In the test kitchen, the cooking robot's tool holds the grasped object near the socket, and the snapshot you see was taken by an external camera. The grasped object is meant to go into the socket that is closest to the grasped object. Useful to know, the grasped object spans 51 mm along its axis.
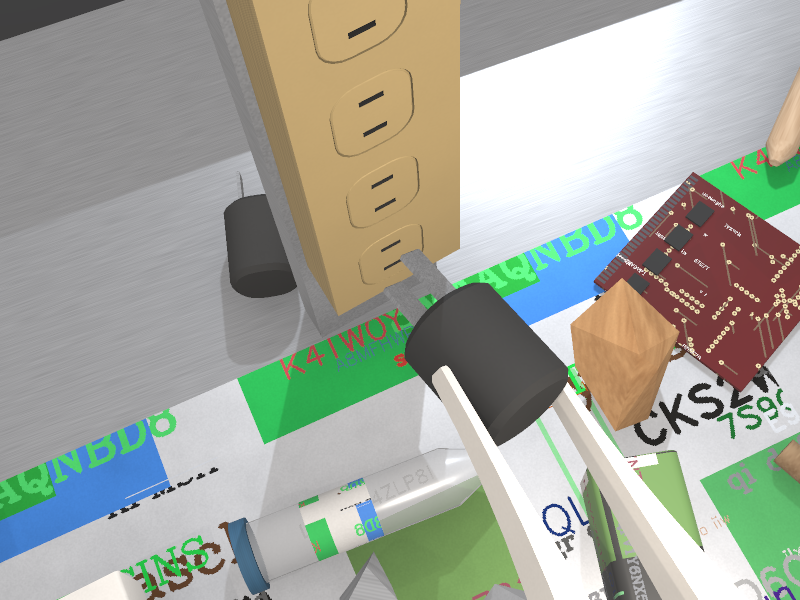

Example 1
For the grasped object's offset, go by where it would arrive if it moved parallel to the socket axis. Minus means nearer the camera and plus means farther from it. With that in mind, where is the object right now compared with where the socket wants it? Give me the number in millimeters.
-8.2 mm
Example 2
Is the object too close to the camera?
Yes.
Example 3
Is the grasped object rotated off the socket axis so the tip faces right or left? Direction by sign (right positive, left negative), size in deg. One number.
-8
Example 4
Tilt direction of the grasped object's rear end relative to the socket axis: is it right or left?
right
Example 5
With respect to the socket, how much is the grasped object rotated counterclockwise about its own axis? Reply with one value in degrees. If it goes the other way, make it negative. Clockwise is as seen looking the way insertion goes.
-30
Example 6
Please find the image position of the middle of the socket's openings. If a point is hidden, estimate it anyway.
(383, 193)
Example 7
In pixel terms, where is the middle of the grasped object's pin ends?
(400, 269)
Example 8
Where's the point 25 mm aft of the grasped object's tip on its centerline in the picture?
(461, 338)
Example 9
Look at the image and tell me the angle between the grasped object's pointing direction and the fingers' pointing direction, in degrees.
12
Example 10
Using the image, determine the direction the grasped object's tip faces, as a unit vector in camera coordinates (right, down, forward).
[-0.62, -0.70, 0.35]
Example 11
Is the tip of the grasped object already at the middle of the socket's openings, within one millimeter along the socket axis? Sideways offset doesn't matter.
no
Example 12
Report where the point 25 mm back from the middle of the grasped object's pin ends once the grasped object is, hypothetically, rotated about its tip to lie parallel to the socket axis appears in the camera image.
(450, 345)
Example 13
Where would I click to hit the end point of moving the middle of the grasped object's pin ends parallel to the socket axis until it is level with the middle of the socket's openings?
(352, 197)
